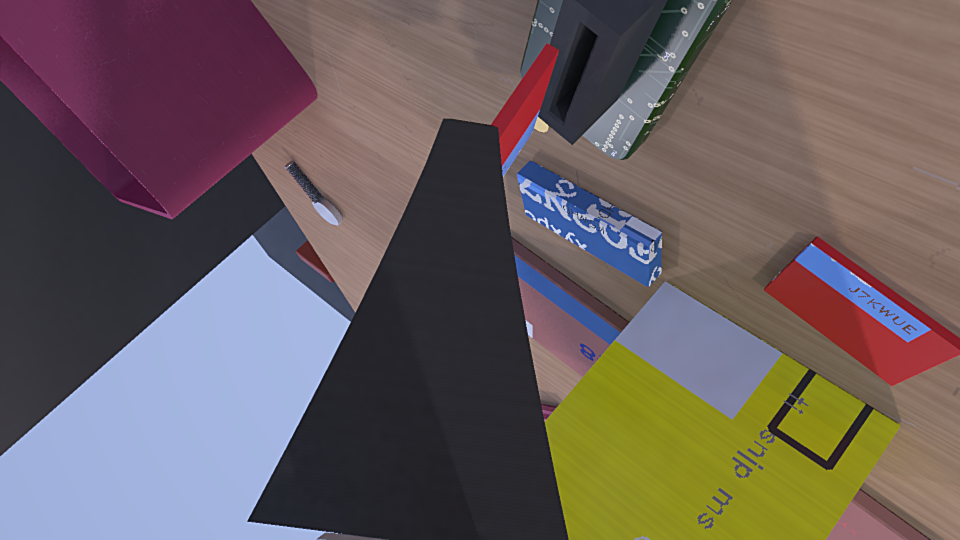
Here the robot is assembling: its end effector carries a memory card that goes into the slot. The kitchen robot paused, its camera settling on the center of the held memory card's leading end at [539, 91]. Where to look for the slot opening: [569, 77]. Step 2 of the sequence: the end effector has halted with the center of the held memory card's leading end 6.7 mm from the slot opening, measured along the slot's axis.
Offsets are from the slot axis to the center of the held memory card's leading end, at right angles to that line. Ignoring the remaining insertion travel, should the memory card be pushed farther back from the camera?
Yes.
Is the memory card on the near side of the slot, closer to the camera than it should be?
Yes
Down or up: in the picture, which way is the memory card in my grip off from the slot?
up
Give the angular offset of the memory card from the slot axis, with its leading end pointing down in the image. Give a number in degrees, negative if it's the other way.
-11
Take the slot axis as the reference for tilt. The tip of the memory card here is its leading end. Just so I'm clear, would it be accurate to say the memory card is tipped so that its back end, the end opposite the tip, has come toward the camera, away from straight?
Yes
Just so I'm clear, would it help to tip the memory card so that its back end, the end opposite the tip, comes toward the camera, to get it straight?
No
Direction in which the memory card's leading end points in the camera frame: [0.51, -0.80, 0.33]
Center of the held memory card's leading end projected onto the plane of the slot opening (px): [565, 66]
